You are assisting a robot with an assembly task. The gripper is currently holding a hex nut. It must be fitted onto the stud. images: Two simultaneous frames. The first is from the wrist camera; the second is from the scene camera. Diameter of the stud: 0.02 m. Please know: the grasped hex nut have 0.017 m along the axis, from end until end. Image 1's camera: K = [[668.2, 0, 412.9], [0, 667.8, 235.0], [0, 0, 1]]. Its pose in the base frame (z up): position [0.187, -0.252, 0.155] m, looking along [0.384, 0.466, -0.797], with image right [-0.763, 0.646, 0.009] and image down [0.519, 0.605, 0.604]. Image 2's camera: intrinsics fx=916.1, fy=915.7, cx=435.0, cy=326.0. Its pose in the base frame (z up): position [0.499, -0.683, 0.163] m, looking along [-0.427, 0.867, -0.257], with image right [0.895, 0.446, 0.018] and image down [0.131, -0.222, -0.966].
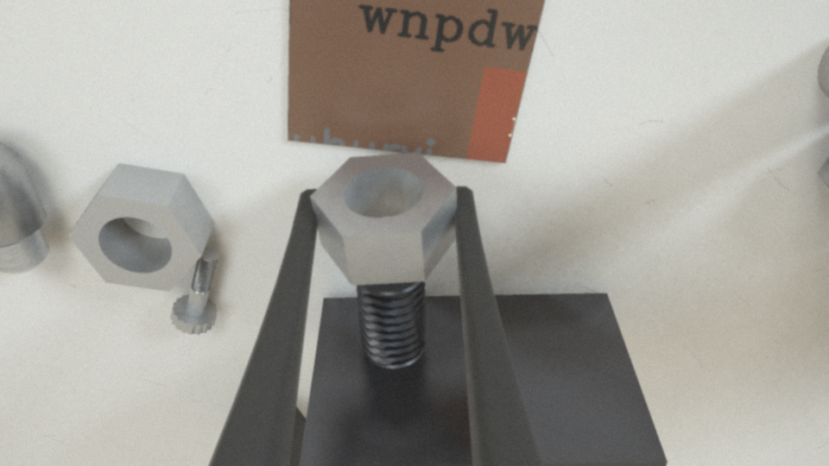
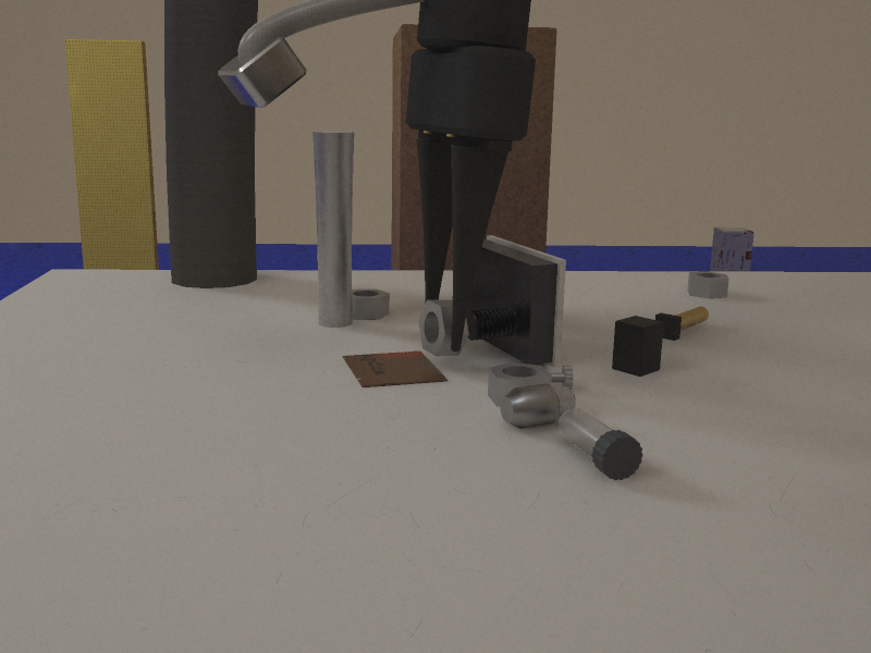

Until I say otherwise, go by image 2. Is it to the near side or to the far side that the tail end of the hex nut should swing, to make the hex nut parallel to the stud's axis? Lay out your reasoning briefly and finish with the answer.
Leading end at (455, 327)
10 mm back along its center line: (441, 327)
If it were straight, that would be at (440, 328)
The difference has a component of 0.5 px to the near side
At about 0.64 px/mm, that's 0.5 / 0.64 = 0.8 mm
Its tail end leans asin(0.8 / 10) = 5° that way, so its leading end points to the far side
=> Far side

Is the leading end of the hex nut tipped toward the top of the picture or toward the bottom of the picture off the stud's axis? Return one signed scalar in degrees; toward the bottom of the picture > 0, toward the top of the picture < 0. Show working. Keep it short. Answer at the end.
Leading end at (455, 327)
10 mm back along its center line: (441, 327)
If it were straight, that would be at (440, 328)
The difference has a component of 1.1 px toward the top of the picture
At about 1.58 px/mm, that's 1.1 / 1.58 = 0.7 mm
Its tail end leans asin(0.7 / 10) = 4° that way, so its leading end points toward the bottom of the picture
=> 4

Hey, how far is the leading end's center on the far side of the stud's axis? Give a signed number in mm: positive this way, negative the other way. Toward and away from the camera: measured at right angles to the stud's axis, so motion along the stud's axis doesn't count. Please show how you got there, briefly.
Image 2: leading end at (455, 327), stud at (469, 325)
Image 1: leading end at (389, 241), stud at (390, 270)
Let g be the gap along the axis, d the offset away from image 2's camera, and s the offset downward in image 2
s ≈ 0.0 mm
In image 2 it looks 9.5 mm out along the axis: 0.9 g + 0.43 d = 9.5
In image 1 it looks 0.2 mm across the axis (right is positive): 0.97 d - 0.24 s = 0.2
Solving: g = 10.5 mm, d = 0.2 mm
=> 0.2
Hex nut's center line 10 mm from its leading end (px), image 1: (385, 212)
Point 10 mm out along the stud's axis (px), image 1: (388, 242)
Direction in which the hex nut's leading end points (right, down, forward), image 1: [0.07, 0.74, 0.67]
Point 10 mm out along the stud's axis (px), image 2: (455, 327)
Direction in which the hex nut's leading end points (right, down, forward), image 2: [0.88, -0.02, 0.47]
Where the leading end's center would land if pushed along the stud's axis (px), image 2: (469, 325)
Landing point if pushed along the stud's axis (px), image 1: (390, 270)
